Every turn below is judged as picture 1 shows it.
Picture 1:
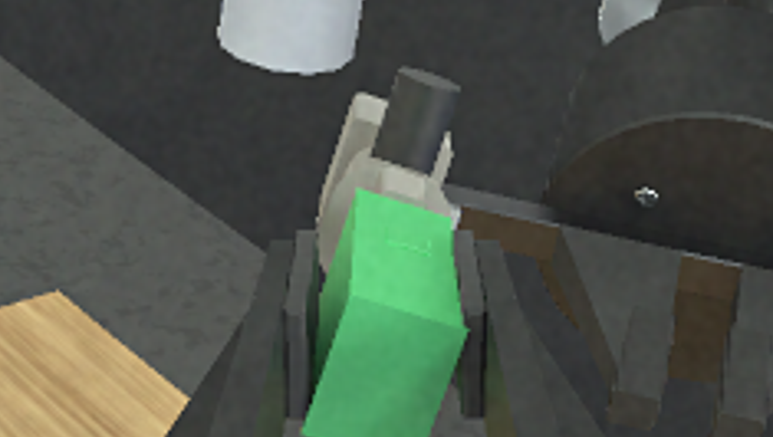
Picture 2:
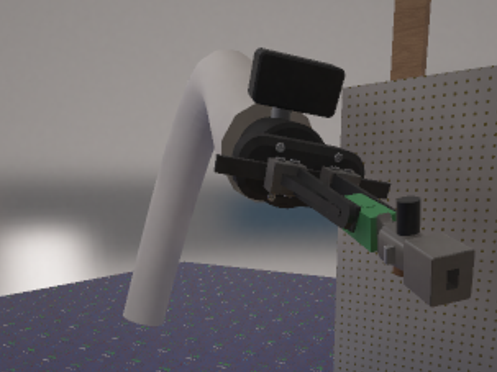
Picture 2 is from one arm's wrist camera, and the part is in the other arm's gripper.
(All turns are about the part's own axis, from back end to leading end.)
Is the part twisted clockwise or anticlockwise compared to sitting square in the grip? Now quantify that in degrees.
18° clockwise
